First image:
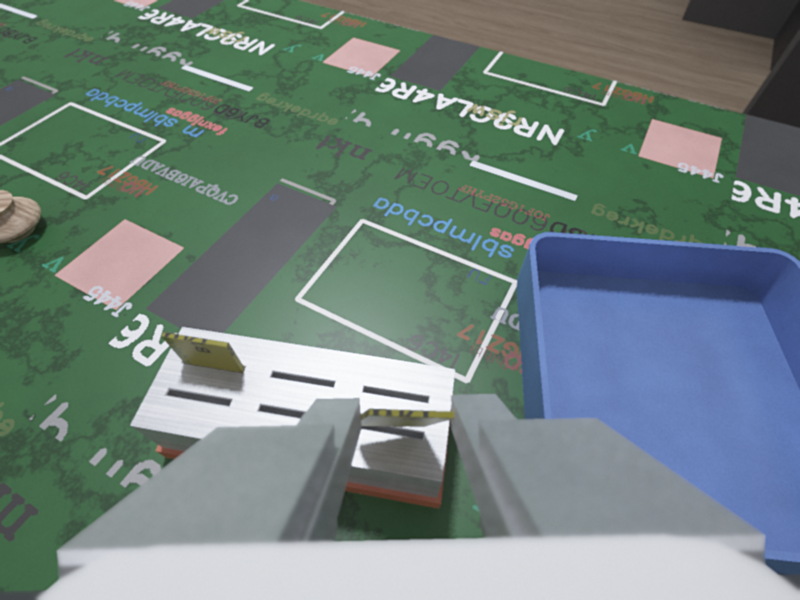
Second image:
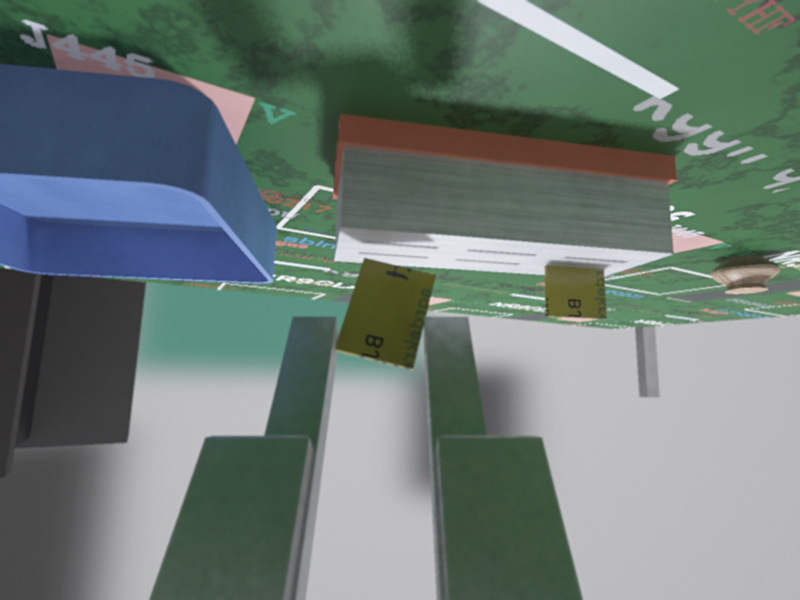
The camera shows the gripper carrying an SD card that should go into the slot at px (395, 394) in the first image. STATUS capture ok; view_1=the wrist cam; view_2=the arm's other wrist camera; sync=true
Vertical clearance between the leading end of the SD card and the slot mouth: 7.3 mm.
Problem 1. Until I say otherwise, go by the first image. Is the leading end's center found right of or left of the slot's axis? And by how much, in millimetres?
2.7 mm left
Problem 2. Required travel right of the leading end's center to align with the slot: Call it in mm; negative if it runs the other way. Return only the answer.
2.7
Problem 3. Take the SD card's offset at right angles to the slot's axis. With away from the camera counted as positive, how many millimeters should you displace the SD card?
13.4 mm
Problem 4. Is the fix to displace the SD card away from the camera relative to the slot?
Yes
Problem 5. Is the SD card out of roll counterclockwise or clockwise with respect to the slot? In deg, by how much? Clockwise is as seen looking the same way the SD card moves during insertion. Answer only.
10.8° counterclockwise
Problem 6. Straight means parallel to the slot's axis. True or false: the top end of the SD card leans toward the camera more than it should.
True
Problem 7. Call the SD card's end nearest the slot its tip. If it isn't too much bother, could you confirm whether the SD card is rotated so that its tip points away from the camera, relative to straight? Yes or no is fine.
Yes
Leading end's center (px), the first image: (388, 423)
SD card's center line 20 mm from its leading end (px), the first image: (402, 417)
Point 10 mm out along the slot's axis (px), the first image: (395, 382)
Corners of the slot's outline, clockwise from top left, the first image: (363, 385), (429, 396), (428, 402), (362, 392)
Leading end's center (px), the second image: (400, 267)
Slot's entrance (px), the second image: (393, 255)
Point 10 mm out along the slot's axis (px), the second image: (393, 283)
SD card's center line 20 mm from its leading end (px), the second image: (384, 323)
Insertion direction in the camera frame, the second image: [0.02, -0.99, 0.16]
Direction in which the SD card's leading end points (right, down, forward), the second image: [0.24, -0.89, 0.39]
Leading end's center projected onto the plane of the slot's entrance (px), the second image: (400, 245)
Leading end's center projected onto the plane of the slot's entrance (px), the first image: (389, 430)
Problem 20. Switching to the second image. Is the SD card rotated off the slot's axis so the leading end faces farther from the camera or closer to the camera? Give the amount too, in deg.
14.7° farther
